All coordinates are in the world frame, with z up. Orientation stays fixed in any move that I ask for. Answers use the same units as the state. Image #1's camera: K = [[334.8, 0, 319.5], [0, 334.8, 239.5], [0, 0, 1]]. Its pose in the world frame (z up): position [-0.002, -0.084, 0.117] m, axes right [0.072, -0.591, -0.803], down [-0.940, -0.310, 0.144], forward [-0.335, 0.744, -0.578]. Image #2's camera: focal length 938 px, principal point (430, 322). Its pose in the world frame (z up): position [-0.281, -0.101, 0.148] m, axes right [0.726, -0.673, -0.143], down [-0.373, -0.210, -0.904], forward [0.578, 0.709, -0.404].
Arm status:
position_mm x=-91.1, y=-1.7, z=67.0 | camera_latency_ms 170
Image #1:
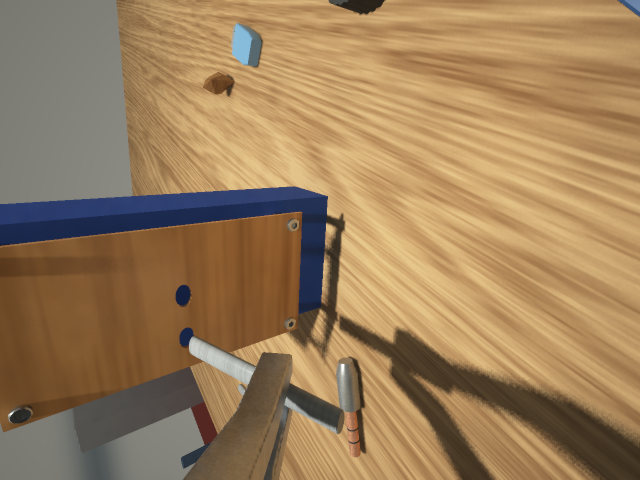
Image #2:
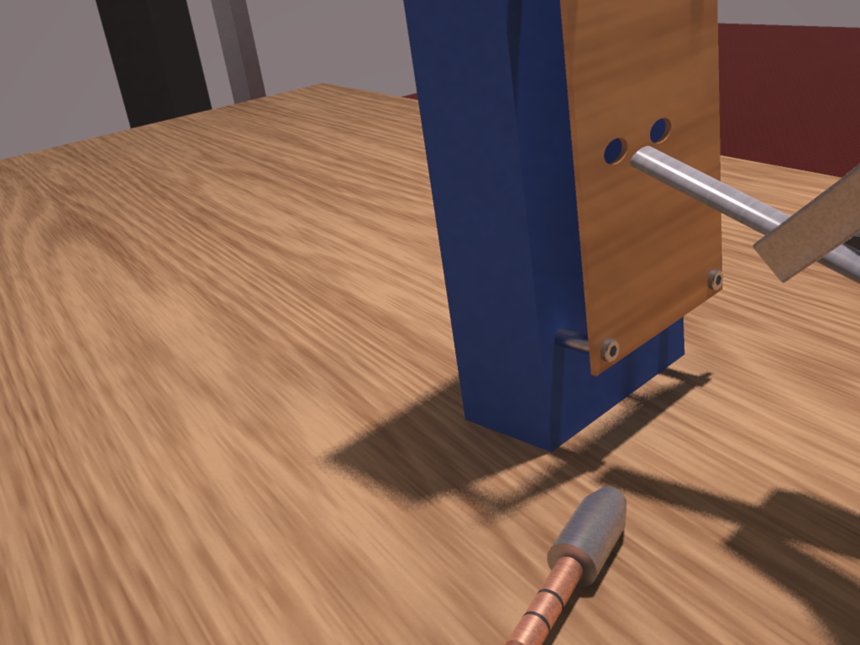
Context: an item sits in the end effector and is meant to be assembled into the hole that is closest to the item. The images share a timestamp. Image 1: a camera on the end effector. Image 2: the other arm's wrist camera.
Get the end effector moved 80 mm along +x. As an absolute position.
x=-11.1, y=-1.7, z=67.0
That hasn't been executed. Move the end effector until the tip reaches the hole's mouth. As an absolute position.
x=-91.5, y=5.2, z=67.8
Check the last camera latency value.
170 ms
